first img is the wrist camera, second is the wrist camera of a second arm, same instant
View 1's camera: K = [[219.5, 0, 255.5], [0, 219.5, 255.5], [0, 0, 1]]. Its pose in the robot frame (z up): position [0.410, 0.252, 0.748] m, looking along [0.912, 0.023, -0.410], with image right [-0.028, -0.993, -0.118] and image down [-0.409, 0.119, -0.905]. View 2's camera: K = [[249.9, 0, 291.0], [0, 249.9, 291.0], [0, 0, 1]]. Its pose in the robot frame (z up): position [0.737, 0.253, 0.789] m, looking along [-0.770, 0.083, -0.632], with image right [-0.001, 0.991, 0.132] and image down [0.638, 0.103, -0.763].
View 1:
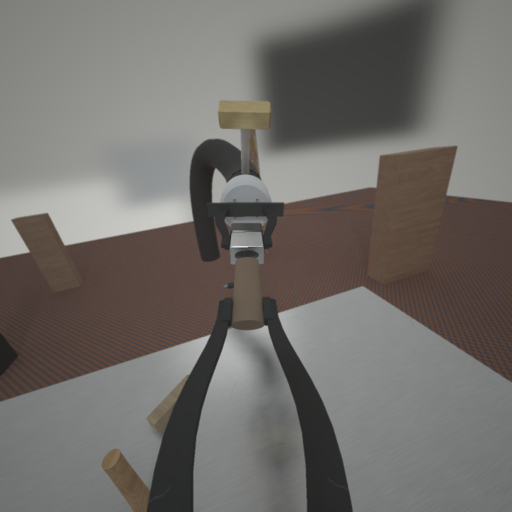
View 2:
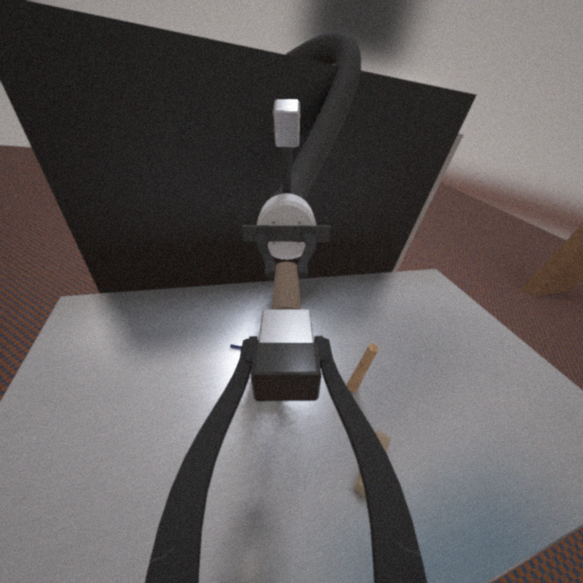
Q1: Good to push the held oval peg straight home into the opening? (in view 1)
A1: Yes. It's lined up and straight, so guide it straight in.
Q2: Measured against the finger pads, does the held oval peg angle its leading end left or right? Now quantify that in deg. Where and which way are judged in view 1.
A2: 0 degrees
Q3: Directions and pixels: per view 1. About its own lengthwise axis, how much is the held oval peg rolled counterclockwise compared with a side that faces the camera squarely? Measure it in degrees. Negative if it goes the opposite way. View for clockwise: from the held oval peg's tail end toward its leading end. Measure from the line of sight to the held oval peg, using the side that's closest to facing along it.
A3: 0
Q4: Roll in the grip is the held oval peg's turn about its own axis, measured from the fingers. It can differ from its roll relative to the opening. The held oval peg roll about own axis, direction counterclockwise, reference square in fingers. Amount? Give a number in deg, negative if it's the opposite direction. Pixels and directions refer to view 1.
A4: 0
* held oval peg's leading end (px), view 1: (247, 261)
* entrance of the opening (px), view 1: (246, 255)
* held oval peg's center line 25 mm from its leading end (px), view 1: (247, 277)
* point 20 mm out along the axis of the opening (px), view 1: (247, 266)
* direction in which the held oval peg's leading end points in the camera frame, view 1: [-0.04, -0.52, 0.85]
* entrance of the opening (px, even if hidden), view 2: (286, 321)
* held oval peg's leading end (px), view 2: (286, 312)
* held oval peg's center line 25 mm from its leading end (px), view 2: (286, 294)
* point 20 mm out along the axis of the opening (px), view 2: (286, 305)
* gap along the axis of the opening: 11 mm
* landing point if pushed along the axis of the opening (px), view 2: (286, 321)
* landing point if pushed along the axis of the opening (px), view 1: (246, 255)
